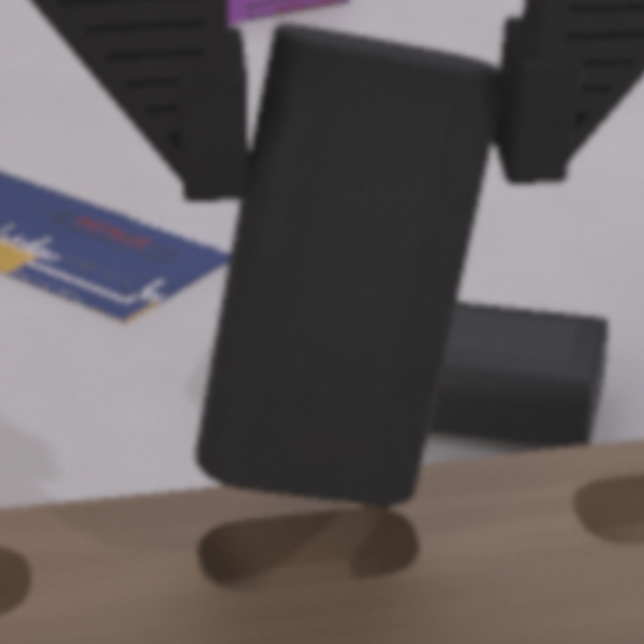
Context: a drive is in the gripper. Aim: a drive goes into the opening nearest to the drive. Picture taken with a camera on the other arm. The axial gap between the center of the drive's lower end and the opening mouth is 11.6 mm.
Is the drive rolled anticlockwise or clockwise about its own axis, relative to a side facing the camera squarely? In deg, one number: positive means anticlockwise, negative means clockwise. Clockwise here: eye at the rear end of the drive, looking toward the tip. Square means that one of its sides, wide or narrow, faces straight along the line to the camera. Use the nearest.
11.2
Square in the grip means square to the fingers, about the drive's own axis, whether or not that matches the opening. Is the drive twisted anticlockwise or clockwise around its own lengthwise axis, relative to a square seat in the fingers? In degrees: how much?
Anticlockwise, 1.3 degrees
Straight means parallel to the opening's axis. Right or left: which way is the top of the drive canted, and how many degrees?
Right, 12.4 degrees
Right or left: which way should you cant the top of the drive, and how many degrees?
Left, 12.4 degrees
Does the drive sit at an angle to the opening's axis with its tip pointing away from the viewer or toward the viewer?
Toward
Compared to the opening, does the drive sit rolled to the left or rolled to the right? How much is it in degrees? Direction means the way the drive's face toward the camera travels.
Left, 2.2 degrees
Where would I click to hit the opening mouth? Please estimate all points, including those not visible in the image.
(308, 547)
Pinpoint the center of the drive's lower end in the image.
(303, 477)
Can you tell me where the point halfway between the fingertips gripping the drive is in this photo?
(373, 167)
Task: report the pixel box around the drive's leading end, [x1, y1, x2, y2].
[198, 449, 408, 506]
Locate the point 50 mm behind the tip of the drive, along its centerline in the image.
(377, 112)
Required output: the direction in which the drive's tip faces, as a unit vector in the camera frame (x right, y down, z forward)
[-0.22, 0.94, 0.25]
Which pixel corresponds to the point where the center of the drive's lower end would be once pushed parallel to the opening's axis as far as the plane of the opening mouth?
(306, 546)
